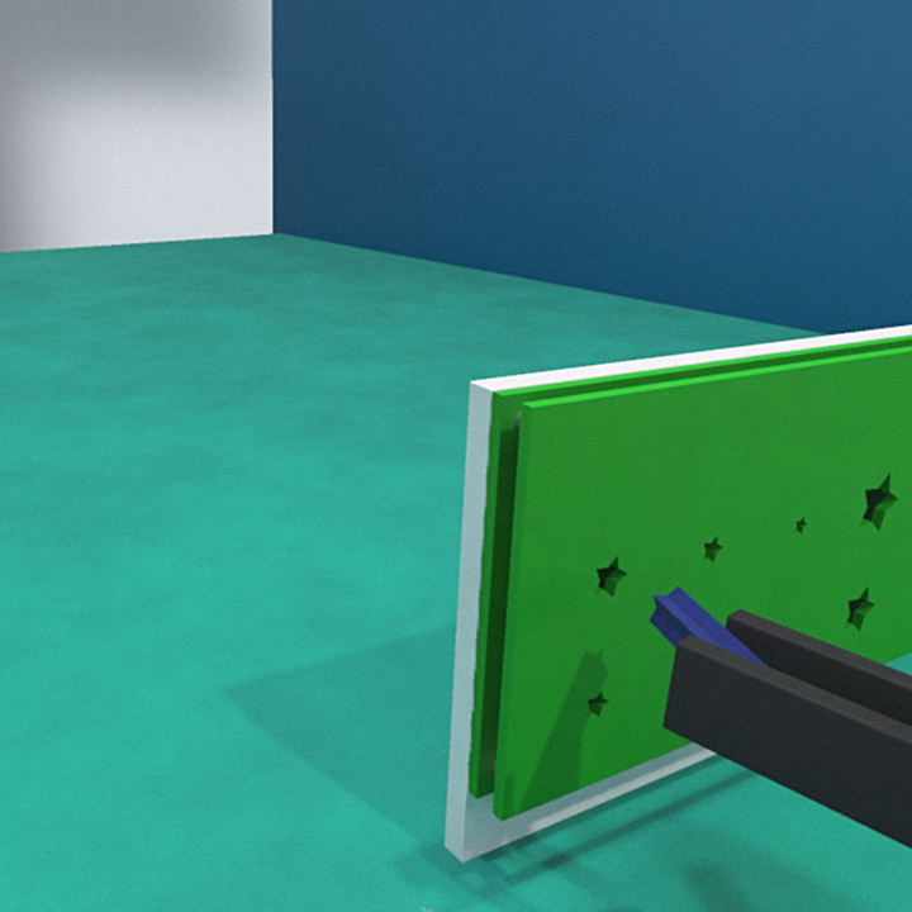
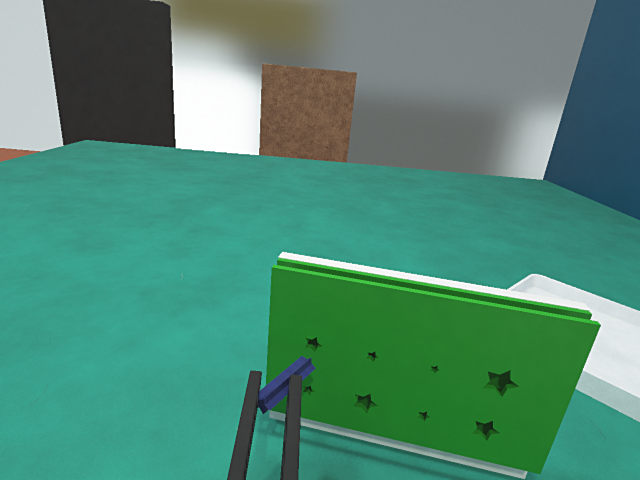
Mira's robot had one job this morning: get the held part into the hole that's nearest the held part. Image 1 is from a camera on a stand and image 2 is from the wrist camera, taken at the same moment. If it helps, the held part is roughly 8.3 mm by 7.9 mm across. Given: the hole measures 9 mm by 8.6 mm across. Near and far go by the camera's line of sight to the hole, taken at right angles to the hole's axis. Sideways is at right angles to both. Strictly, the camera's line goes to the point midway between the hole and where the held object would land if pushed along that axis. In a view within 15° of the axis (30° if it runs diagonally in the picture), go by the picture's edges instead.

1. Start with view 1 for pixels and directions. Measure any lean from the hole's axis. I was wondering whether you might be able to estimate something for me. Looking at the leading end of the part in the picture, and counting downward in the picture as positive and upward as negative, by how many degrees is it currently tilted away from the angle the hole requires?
-9°
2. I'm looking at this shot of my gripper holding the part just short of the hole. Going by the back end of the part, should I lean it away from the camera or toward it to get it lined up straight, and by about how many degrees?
Away from the camera, 18°
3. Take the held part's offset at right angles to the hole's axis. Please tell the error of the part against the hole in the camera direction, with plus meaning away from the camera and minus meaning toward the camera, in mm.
+0.9 mm
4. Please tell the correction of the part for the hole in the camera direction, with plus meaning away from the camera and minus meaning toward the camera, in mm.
-0.9 mm
